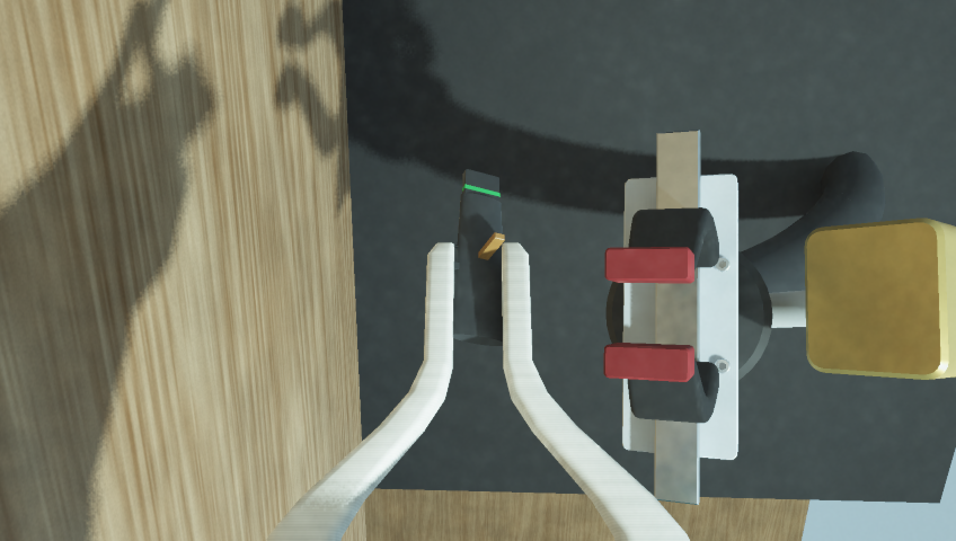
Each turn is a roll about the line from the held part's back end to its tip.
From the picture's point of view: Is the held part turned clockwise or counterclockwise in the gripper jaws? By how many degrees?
clockwise, 22°
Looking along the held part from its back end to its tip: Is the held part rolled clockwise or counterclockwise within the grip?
clockwise
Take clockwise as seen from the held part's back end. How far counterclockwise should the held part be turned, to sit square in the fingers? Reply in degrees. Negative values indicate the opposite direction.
22
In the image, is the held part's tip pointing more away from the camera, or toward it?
away
